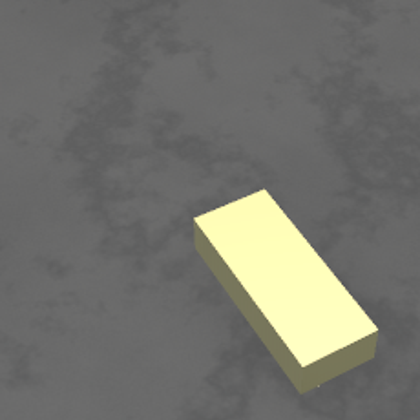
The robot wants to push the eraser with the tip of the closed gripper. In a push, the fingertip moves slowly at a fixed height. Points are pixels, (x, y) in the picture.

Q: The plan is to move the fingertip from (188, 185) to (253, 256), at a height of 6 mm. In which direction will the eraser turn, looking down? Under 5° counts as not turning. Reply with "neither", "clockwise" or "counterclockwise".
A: neither
